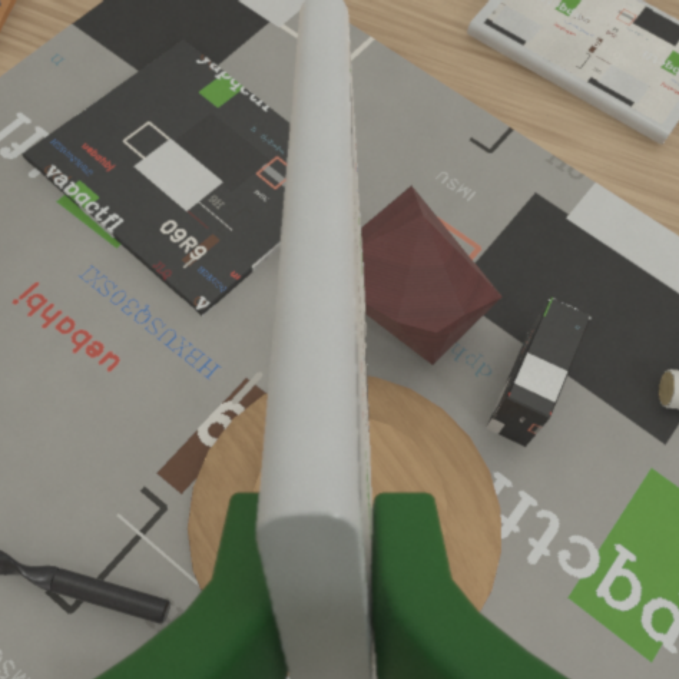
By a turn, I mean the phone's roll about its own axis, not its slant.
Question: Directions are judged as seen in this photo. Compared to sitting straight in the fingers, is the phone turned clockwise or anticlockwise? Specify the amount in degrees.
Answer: Anticlockwise, 4.2°
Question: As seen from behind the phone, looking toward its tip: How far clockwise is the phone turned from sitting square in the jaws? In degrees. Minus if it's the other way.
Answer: -4.2
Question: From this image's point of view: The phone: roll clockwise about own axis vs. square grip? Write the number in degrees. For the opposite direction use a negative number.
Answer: -4.2
